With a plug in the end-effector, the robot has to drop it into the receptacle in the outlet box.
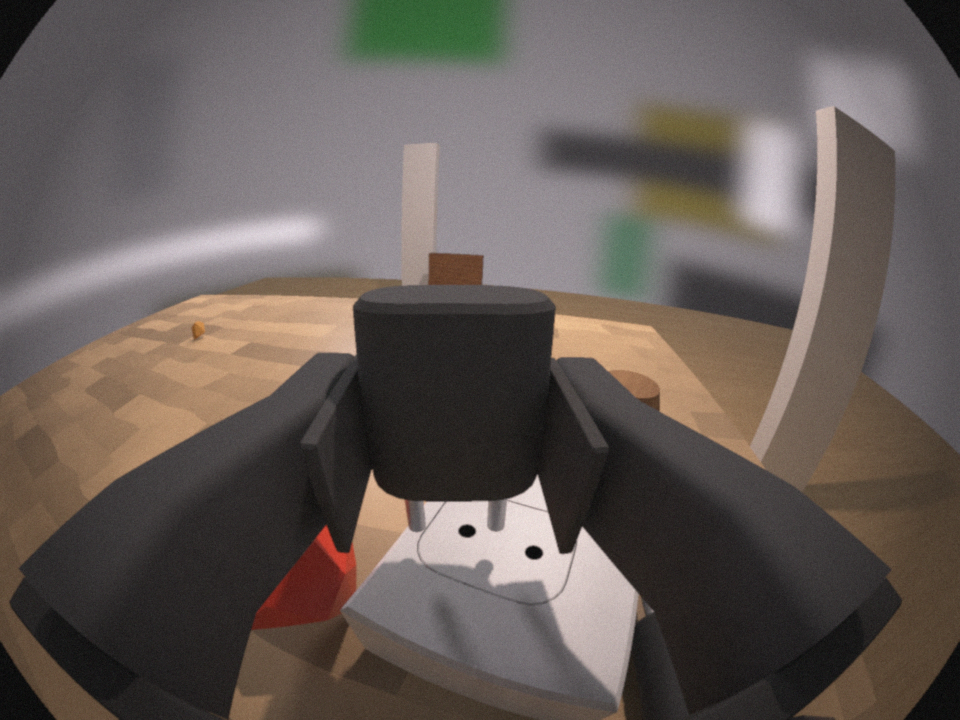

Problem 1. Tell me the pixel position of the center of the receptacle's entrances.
(499, 542)

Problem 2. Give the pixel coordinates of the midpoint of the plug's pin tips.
(456, 527)

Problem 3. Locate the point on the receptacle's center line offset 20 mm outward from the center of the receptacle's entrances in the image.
(507, 491)

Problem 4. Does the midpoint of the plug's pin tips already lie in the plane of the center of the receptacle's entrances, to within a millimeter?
No

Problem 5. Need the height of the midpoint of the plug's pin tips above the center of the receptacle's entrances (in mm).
9.0 mm

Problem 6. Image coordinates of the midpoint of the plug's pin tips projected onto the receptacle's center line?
(502, 521)

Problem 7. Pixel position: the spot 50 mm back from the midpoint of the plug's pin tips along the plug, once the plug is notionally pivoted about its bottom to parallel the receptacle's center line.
(459, 327)

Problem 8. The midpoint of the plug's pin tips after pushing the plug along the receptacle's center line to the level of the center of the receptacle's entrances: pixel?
(456, 548)

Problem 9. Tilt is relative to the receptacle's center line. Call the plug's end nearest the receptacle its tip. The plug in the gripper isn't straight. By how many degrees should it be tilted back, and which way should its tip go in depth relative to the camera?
4°, tip away from the camera

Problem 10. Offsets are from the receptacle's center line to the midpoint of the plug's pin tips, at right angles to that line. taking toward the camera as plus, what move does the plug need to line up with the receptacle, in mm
-3.1 mm

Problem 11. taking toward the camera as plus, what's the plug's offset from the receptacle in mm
+3.1 mm

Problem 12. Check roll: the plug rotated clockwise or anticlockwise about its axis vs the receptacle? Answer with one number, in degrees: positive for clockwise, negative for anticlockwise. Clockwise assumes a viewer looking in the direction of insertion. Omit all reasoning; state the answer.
-26

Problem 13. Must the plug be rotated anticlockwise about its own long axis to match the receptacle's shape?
No

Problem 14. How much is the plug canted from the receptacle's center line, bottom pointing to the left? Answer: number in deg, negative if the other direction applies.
-1

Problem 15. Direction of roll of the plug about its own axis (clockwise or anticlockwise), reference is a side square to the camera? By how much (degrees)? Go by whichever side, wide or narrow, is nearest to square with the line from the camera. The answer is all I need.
Clockwise, 1°
